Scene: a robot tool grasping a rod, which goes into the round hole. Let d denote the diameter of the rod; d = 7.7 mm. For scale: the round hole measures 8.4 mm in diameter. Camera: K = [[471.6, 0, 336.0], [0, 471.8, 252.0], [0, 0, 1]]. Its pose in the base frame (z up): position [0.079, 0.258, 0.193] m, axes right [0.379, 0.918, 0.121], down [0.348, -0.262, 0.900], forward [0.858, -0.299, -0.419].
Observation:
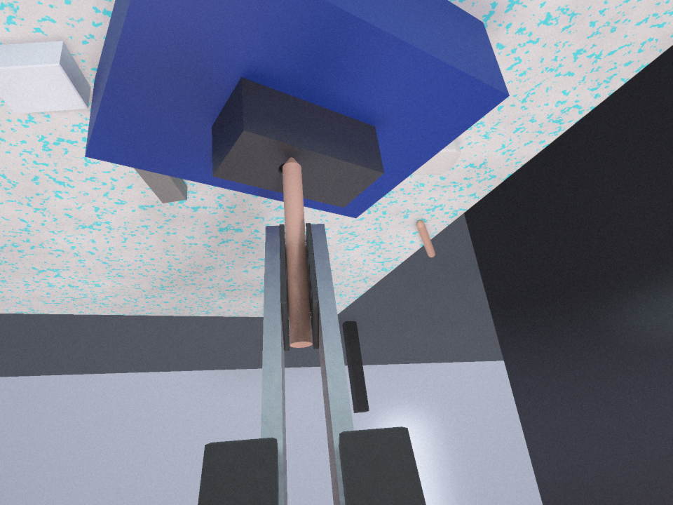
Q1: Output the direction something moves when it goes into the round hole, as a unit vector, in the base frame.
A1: [0.00, 0.00, -1.00]

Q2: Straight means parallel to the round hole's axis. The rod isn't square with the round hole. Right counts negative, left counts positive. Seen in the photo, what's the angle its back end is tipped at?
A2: 2°

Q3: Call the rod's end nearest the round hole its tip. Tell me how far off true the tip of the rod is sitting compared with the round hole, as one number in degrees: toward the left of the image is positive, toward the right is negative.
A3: -2°

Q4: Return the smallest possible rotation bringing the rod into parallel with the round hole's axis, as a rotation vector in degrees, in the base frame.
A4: [-2, 2, 0]

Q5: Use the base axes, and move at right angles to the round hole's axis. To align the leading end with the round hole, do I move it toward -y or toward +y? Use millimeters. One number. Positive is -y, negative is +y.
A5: 4.3

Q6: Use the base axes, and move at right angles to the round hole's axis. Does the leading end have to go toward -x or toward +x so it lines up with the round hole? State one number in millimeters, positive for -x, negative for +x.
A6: -6.1

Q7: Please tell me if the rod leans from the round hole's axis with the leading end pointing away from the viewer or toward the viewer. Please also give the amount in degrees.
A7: 1 degree away

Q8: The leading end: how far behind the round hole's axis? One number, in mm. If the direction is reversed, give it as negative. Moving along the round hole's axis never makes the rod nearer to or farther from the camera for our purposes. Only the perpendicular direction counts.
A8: -7.3

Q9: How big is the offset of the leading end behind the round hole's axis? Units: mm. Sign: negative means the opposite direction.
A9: -7.3

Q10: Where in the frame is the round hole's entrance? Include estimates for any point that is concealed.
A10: (289, 169)

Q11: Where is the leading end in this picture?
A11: (291, 158)

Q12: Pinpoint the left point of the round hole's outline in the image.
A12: (279, 169)

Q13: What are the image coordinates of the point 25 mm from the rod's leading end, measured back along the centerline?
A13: (294, 211)

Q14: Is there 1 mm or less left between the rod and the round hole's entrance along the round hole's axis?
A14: yes

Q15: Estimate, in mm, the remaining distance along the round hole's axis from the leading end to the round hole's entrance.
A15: 0.2 mm

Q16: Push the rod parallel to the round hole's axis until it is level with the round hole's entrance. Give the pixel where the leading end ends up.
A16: (291, 158)

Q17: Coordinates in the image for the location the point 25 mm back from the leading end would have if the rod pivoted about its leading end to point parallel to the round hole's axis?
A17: (296, 211)
